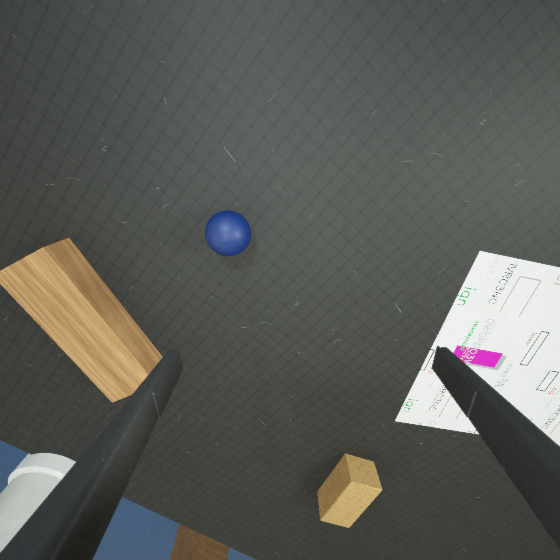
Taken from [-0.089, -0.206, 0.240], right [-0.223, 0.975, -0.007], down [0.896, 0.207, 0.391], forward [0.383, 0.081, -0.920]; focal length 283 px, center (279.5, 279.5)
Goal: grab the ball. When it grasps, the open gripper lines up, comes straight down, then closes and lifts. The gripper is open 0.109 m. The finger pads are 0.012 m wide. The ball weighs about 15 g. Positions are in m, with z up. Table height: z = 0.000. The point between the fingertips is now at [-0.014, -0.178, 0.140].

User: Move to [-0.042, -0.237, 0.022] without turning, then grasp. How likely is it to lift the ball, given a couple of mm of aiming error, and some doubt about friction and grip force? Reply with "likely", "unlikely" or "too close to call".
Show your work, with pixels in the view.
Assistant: Open fingertips: [157, 215] and [300, 213]
Their height above the table: 0.022 m
Way in: clear.
The fingers overlap it by 0.010 m from their tips.
They meet a corner or a slope.
That's too steep for friction to hold.
Answer: unlikely

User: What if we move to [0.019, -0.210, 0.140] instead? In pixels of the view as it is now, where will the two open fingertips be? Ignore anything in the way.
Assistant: [107, 400] and [339, 400]

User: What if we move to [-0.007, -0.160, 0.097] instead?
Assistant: [235, 325] and [420, 324]

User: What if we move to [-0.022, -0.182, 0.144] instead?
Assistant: [171, 347] and [437, 345]

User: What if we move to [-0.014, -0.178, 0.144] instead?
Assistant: [178, 363] and [437, 362]

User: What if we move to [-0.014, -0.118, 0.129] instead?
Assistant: [313, 366] and [538, 365]

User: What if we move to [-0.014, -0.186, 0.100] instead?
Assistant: [190, 309] and [384, 307]

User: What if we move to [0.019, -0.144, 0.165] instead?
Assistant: [238, 477] and [508, 477]

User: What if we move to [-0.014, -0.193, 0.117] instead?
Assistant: [166, 322] and [382, 321]
